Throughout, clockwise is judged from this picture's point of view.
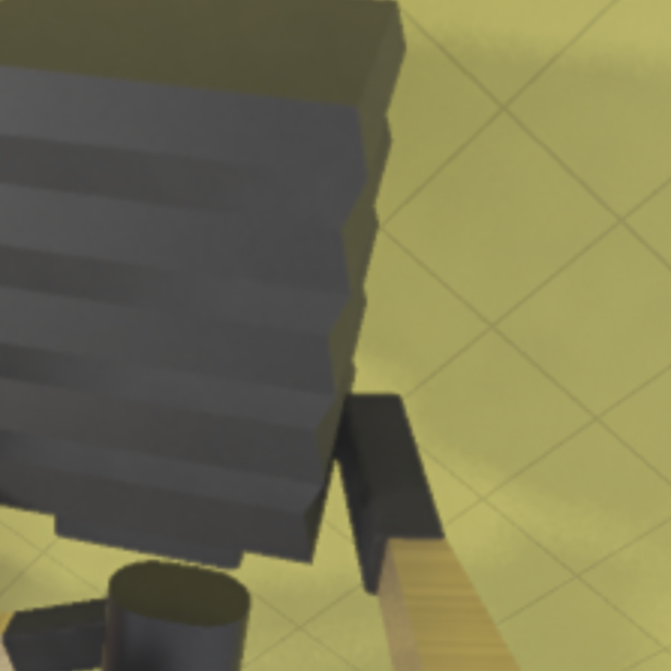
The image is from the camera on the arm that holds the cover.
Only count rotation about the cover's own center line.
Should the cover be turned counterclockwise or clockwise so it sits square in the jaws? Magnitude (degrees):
Counterclockwise, 14°
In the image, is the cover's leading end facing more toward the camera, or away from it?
Away
